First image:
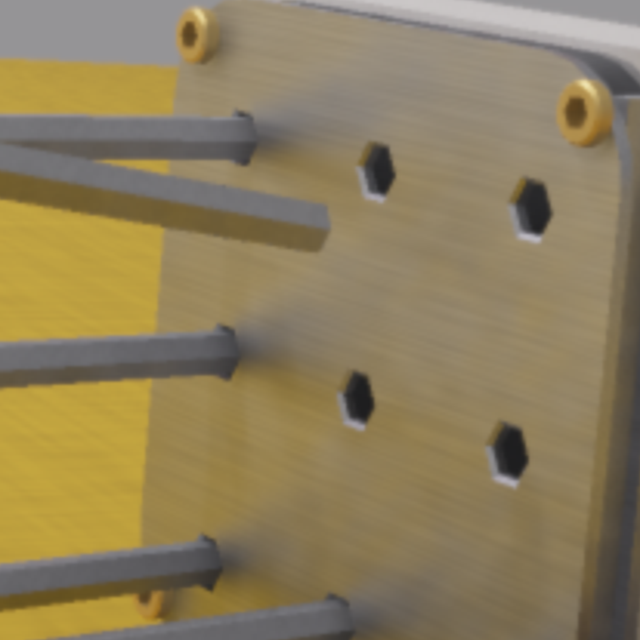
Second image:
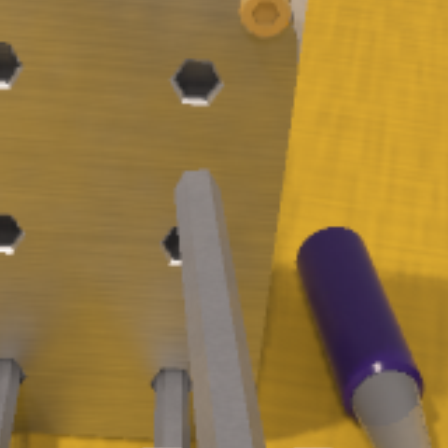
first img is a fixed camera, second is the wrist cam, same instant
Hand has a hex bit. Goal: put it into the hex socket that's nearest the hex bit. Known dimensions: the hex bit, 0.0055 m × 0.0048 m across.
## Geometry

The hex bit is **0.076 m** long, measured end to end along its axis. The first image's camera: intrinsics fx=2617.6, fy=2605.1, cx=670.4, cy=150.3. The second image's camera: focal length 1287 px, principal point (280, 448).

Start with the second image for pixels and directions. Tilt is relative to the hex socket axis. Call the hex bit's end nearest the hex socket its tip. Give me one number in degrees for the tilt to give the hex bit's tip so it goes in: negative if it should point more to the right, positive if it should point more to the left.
-2°

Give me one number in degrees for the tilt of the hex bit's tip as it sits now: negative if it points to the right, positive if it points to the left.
+2°

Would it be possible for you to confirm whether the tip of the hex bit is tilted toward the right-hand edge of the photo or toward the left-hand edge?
It is tilted toward the left-hand edge.

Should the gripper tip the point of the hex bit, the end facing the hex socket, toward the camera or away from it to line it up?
Toward the camera

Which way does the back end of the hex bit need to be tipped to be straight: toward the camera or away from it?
The back end needs to be tipped away from the camera.

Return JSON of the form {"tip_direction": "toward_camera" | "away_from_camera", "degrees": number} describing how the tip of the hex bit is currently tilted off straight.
{"tip_direction": "away_from_camera", "degrees": 9}

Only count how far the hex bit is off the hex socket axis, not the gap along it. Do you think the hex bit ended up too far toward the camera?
No

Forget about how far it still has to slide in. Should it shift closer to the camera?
Yes
